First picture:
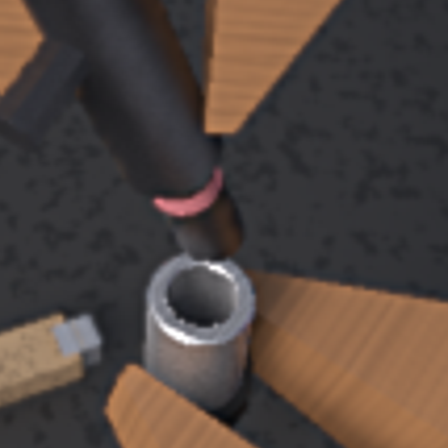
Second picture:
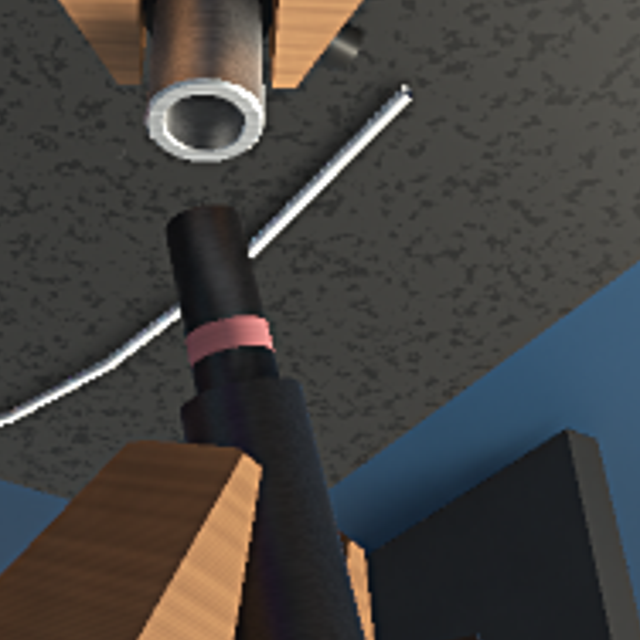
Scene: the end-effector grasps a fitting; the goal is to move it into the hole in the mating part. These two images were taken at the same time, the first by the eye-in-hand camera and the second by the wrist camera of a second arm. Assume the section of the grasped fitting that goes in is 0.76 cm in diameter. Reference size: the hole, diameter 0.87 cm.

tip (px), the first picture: (213, 235)
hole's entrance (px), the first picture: (202, 295)
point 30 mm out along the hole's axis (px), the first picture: (221, 146)
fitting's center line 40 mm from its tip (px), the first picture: (102, 20)
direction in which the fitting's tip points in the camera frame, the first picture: [0.32, 0.59, 0.74]
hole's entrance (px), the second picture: (204, 123)
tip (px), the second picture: (202, 221)
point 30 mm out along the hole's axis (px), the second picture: (196, 371)
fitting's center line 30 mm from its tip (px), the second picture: (273, 549)
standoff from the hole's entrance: 14 mm
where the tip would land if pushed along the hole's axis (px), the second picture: (205, 121)
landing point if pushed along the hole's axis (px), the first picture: (204, 298)
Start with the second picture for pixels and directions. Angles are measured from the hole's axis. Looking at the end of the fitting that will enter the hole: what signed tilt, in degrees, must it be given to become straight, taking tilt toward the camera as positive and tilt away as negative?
-14°
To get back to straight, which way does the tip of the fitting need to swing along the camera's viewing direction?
Away from the camera
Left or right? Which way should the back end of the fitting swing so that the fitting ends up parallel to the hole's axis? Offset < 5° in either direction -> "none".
left
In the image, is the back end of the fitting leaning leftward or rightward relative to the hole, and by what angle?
Rightward, 13°
